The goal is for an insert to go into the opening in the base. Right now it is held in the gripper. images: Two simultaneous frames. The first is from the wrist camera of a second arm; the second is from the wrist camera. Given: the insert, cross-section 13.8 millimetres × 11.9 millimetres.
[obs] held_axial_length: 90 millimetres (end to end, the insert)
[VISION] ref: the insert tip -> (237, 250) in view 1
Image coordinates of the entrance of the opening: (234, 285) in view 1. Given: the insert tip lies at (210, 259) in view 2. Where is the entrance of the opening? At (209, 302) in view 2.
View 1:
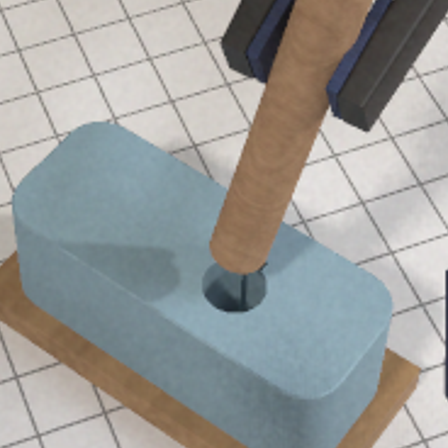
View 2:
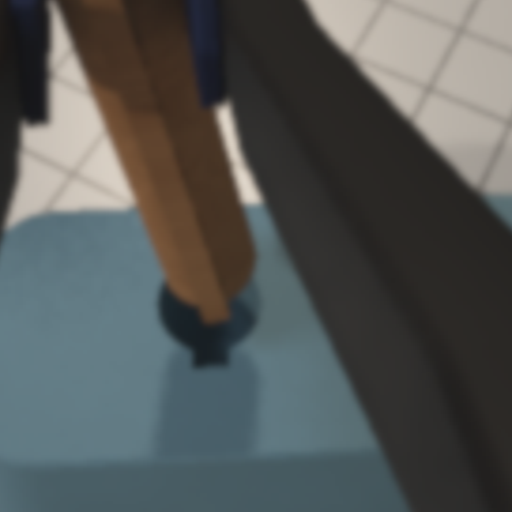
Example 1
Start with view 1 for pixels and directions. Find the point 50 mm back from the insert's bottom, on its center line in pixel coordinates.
(299, 90)

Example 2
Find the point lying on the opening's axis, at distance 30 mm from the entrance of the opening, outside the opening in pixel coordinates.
(239, 199)

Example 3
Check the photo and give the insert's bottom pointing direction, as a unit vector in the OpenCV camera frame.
[-0.15, 0.63, 0.76]

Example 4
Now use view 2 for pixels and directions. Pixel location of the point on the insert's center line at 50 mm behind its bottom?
(133, 37)

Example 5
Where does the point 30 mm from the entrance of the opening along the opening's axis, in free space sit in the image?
(204, 162)

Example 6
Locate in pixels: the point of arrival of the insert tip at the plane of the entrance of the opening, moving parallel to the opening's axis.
(211, 309)

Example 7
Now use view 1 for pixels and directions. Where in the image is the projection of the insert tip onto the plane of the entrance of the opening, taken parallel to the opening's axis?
(236, 281)

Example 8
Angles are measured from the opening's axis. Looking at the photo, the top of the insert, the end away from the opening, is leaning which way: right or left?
right

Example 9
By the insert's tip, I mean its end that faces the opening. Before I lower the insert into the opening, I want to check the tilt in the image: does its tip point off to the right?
No

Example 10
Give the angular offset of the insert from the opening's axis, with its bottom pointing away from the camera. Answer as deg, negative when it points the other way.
-1.5

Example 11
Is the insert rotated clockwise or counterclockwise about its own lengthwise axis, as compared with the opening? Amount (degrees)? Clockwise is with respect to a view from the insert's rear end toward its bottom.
counterclockwise, 4.8°

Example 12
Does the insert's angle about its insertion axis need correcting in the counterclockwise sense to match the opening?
No.

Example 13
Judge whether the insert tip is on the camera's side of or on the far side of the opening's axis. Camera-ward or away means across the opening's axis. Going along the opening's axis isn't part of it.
far side
